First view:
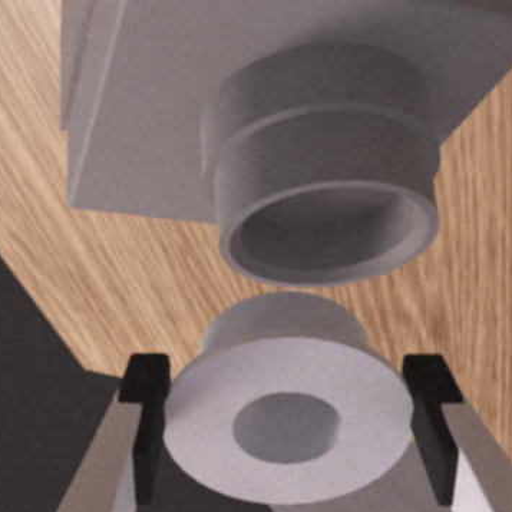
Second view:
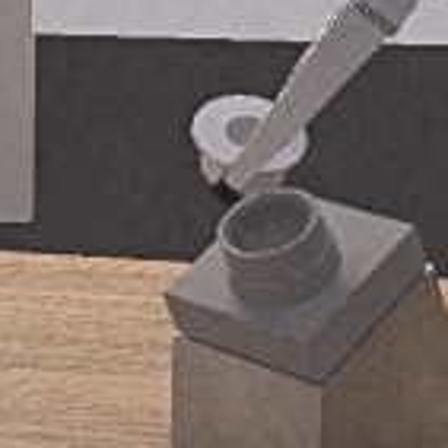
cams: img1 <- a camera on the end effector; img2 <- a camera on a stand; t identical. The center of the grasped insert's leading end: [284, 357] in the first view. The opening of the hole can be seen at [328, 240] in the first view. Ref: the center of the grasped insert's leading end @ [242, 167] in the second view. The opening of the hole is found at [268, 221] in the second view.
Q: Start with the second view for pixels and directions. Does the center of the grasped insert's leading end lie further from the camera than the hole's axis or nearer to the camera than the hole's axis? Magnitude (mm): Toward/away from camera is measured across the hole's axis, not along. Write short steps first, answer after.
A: The second view: leading end at [242, 167], hole at [268, 221]
The first view: leading end at [284, 357], hole at [328, 240]
Let g be the gap along the axis, d the offset away from the second view's camera, and s the offset to the right in the second view
s ≈ -2.1 mm
In the second view it looks 21.8 mm out along the axis: 0.81 g + 0.59 d = 21.8
In the first view it looks -9.9 mm across the axis (right is positive): -0.91 d - 0.41 s = -9.9
Solving: g = 18.3 mm, d = 11.8 mm
So: Further, 11.8 mm

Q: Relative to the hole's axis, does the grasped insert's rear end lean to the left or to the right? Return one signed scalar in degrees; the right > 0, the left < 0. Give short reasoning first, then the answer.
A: Leading end at [242, 167]
10 mm back along its center line: [246, 147]
If it were straight, that would be at [234, 146]
The difference has a component of 11.0 px to the right
At about 2.76 px/mm, that's 11.0 / 2.76 = 4.0 mm
Its rear end leans asin(4.0 / 10) = 24° that way, so its leading end points to the left
So: 24

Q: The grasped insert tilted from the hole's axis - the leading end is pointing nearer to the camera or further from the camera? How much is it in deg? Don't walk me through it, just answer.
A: Further, 11°
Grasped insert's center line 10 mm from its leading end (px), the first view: [286, 398]
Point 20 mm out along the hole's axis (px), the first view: [339, 346]
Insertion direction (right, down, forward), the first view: [-0.06, -0.95, 0.31]
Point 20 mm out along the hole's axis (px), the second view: [253, 179]
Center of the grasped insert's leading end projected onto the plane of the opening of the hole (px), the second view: [256, 206]
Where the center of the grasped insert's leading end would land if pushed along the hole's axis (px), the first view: [276, 264]
